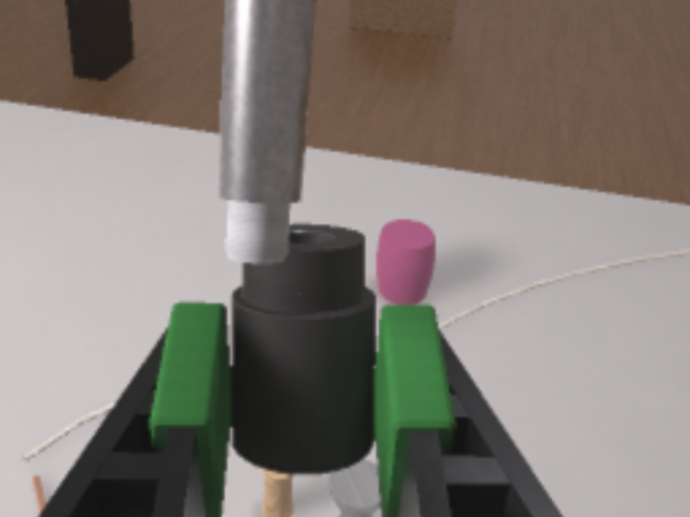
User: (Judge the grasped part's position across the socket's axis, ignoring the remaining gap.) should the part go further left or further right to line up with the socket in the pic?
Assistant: further right
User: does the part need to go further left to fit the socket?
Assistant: no
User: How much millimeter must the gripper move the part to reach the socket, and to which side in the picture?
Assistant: 5.6 mm to the right
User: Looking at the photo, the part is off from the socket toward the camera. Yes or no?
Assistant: Yes
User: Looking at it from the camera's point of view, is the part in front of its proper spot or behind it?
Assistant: front
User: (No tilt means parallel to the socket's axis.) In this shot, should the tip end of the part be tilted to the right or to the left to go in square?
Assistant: It should be tilted to the right.
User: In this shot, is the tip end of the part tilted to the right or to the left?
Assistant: It's tilted to the left.
